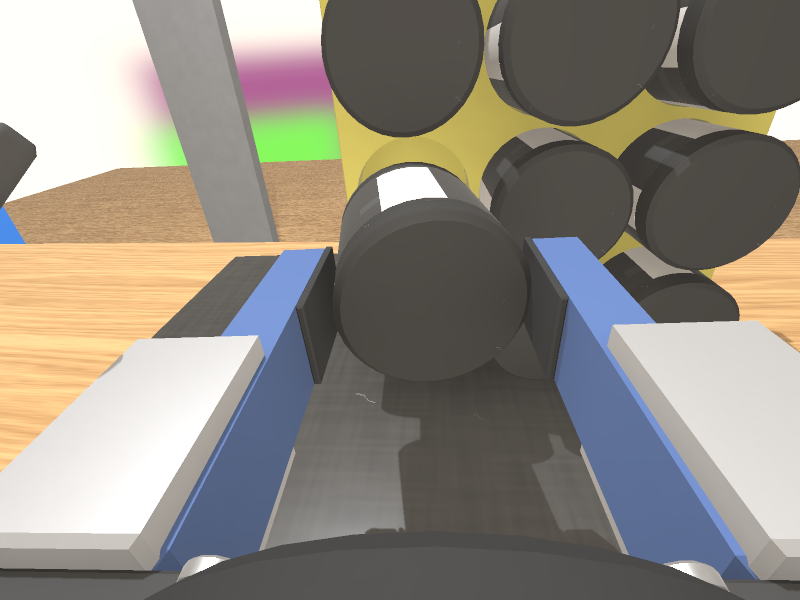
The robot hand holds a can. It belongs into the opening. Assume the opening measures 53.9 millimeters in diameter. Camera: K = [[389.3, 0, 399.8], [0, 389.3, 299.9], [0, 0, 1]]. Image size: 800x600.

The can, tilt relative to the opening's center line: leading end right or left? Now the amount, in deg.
left, 8 deg

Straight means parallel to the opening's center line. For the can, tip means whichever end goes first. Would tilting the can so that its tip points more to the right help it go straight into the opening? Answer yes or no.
yes

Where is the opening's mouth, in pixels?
(413, 196)

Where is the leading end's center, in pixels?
(410, 232)

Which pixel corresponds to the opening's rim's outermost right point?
(469, 199)

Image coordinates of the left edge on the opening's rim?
(357, 193)

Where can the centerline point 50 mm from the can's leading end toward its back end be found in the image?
(431, 300)

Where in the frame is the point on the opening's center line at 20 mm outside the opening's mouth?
(412, 209)

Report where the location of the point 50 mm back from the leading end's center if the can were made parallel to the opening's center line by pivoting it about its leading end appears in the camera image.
(407, 300)

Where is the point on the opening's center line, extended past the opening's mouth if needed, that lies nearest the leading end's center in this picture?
(411, 231)

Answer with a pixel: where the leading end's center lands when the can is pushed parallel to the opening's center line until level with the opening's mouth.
(412, 196)
